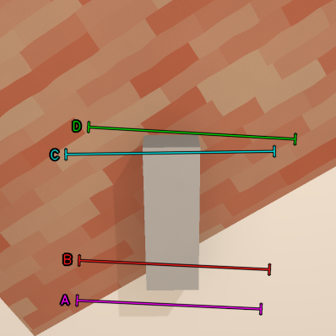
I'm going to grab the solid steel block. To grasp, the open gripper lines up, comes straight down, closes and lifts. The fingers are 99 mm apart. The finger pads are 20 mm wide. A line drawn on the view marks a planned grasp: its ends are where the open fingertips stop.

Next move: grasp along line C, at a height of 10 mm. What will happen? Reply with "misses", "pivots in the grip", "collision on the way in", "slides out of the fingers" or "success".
success
